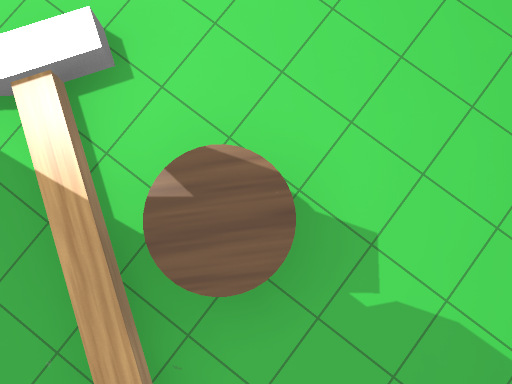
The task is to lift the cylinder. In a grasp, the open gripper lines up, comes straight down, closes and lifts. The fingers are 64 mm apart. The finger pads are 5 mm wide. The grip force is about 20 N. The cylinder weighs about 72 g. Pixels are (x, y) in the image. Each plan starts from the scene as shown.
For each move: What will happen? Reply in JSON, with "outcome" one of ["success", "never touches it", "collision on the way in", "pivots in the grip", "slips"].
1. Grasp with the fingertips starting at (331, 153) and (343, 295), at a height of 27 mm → {"outcome": "never touches it"}
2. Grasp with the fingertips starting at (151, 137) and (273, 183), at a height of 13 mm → {"outcome": "collision on the way in"}
